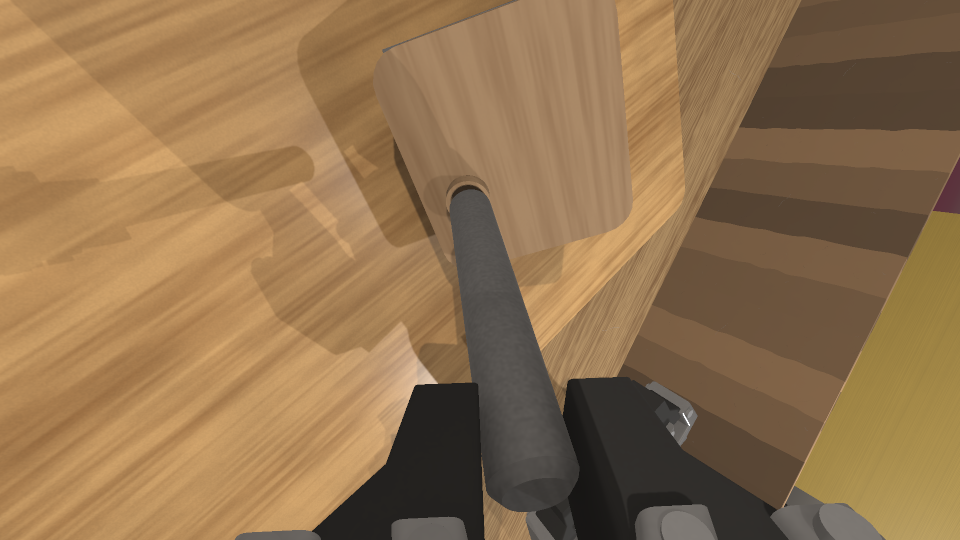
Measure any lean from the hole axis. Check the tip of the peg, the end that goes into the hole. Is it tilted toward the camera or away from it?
Toward the camera
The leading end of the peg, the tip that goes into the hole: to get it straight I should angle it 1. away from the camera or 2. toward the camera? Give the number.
1
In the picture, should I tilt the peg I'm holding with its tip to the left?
No
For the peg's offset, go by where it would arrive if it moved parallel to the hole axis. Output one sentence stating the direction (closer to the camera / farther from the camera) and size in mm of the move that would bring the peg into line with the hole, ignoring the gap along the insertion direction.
Move it 9.8 mm farther from the camera.
